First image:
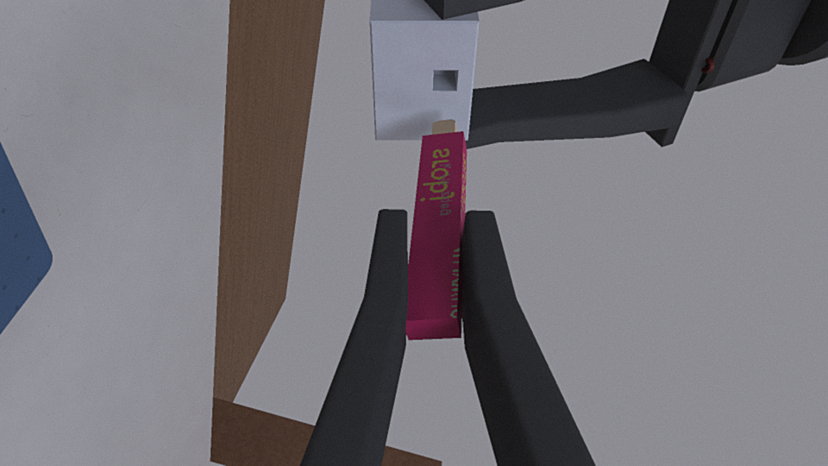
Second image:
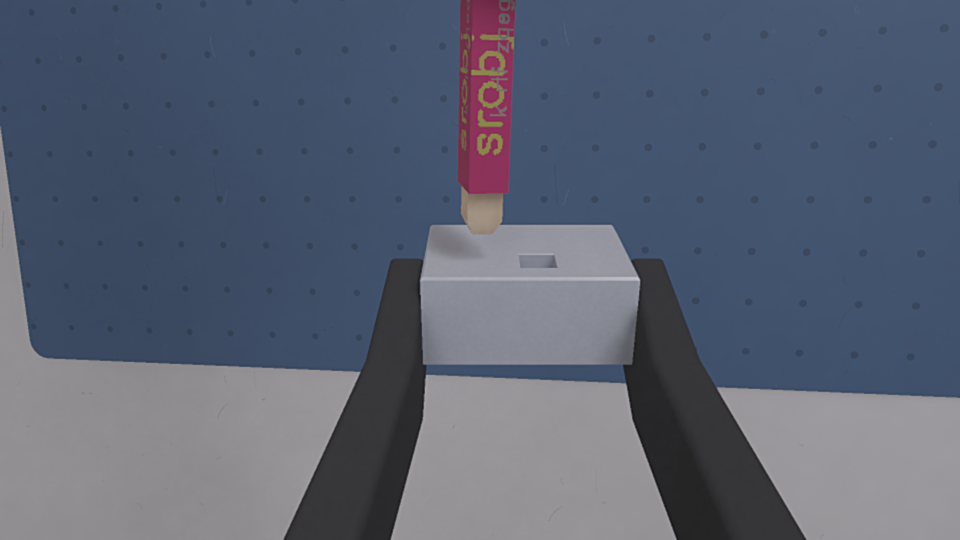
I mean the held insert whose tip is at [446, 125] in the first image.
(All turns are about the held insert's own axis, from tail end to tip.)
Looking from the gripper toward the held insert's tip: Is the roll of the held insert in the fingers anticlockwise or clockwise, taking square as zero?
anticlockwise
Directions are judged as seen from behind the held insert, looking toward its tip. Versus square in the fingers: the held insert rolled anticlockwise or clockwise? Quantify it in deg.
anticlockwise, 13°
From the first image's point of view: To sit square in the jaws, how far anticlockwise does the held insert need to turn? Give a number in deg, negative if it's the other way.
-13
